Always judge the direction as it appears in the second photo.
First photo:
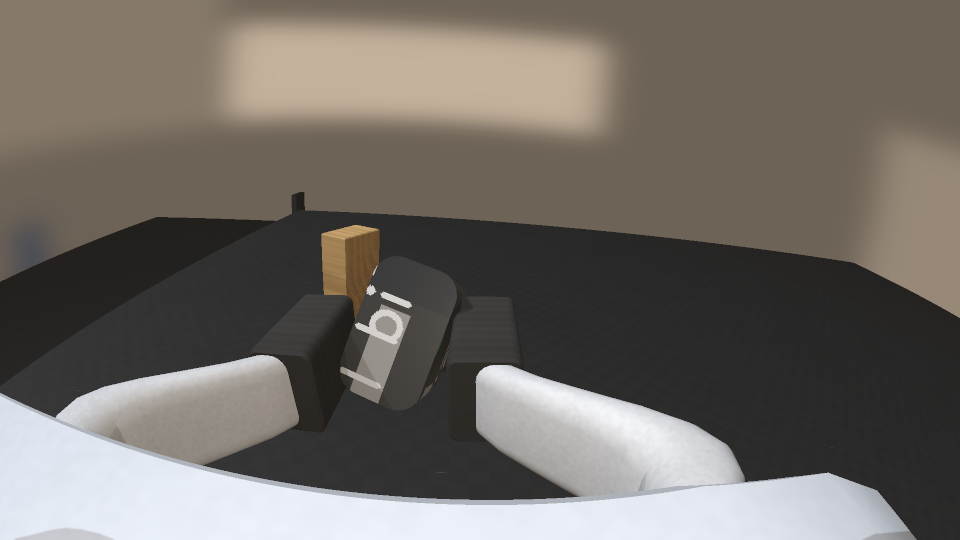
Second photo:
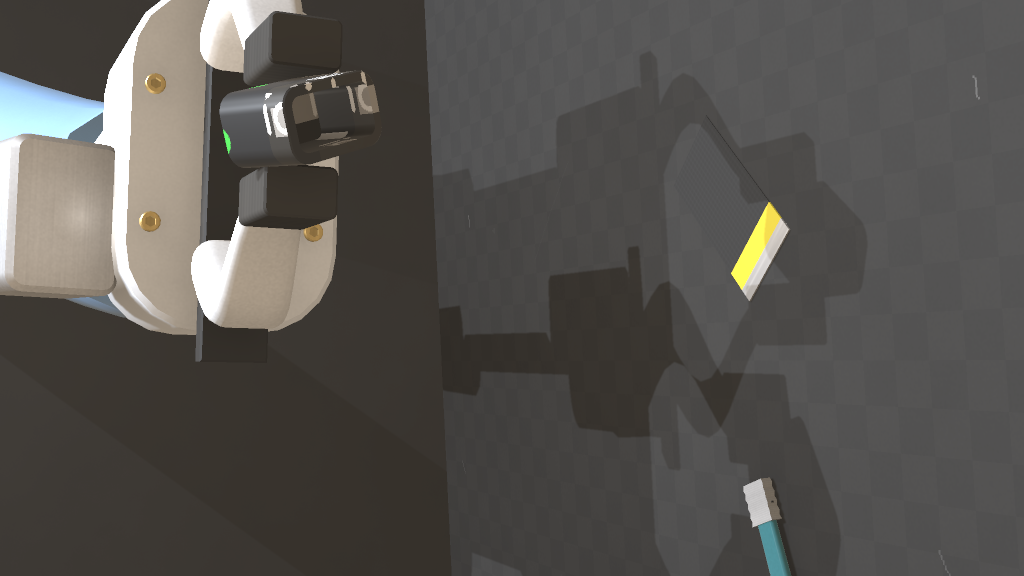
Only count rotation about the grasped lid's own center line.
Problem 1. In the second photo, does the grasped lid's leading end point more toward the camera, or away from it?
toward
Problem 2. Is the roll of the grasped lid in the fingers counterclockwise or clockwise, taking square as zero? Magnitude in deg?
20.7° counterclockwise
